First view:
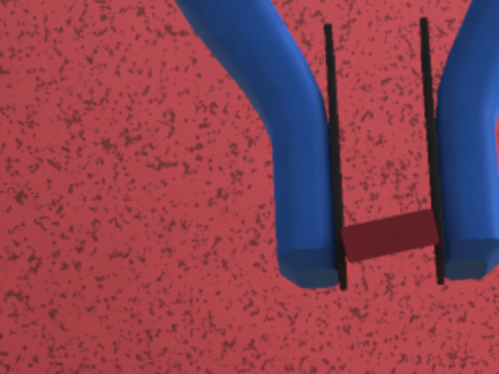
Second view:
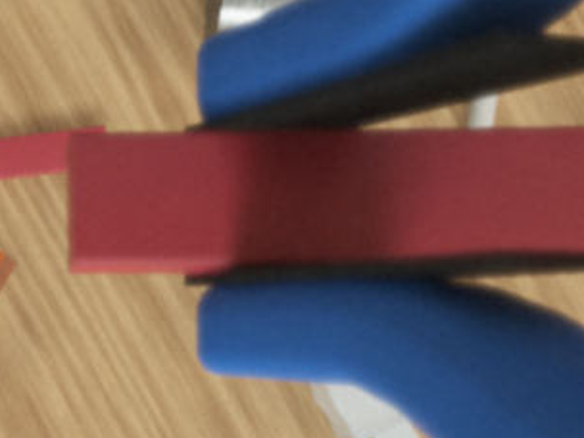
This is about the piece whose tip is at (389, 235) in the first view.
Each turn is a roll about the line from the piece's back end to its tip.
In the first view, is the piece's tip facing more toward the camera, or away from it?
Toward
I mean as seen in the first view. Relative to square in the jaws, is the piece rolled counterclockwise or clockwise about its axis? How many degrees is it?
Counterclockwise, 9°
